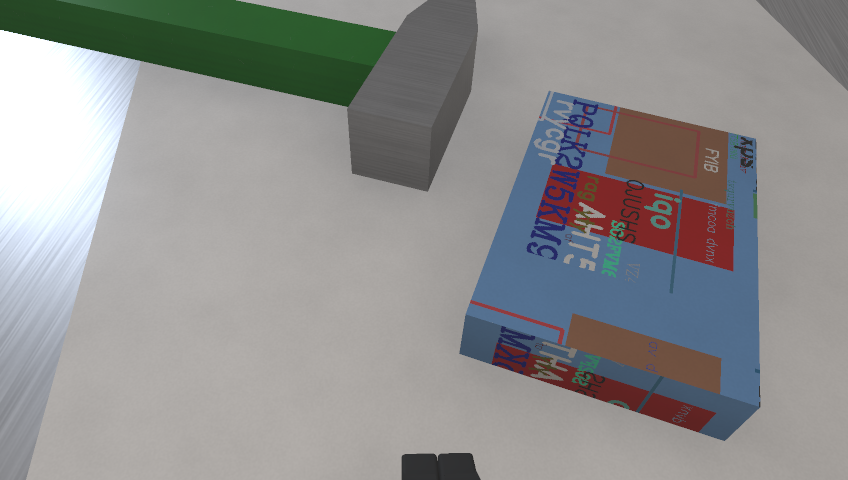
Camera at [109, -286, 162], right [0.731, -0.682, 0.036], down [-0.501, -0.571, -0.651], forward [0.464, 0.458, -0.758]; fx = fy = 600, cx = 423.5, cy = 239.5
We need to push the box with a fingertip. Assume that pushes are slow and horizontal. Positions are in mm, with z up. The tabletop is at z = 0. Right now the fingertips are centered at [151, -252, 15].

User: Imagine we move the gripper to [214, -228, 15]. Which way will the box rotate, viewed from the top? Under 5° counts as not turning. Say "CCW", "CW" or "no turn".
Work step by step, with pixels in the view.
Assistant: The push goes from [437, 465] to [527, 270].
In the view, it goes mostly up.
The center of mass is at [621, 236]. Projected to the push's height, it's at [625, 227].
The push's line passes left of the center of mass.
Pushing up, left of the center of mass, turns it clockwise.
Answer: CW
